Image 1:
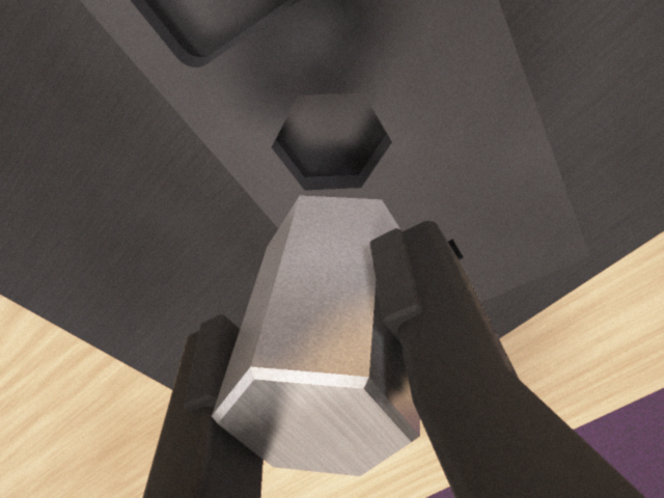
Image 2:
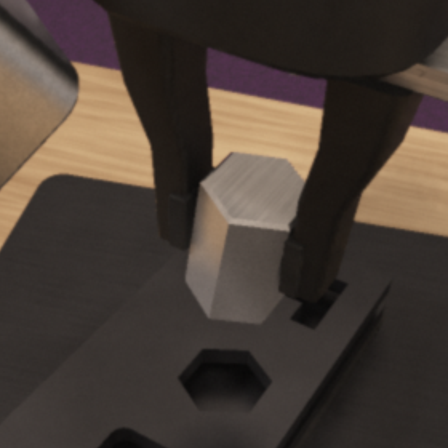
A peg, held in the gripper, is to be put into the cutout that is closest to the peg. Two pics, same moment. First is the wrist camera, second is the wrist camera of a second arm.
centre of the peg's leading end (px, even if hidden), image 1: [341, 247]
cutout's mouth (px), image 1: [331, 144]
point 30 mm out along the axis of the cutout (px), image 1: [338, 214]
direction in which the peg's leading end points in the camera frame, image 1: [0.12, -0.65, 0.75]
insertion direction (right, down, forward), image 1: [-0.05, -0.64, 0.77]
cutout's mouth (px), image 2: [225, 379]
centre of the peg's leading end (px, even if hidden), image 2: [235, 288]
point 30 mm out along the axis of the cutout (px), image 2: [229, 312]
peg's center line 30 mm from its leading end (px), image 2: [254, 212]
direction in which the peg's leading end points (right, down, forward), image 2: [-0.14, 0.57, 0.81]
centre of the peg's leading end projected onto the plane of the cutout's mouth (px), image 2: [229, 378]
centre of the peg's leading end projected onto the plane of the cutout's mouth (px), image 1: [331, 149]
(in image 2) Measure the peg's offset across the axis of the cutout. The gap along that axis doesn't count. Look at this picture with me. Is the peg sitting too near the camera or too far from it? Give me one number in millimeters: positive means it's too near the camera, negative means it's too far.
-1 mm
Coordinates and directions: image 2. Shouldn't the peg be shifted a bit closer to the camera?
Yes
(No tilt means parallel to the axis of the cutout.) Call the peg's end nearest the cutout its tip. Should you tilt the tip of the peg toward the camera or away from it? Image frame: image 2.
toward
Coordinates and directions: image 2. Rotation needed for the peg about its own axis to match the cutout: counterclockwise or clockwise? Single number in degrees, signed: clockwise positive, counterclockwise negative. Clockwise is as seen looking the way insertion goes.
0.0
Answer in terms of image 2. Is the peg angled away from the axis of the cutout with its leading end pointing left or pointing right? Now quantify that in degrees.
left, 6.1°
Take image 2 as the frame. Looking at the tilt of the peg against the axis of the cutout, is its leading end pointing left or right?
left
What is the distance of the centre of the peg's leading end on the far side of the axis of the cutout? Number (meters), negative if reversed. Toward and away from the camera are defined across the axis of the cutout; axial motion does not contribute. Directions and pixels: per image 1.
0.001
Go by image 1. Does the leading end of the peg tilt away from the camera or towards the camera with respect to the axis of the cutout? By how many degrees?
towards, 0.6°
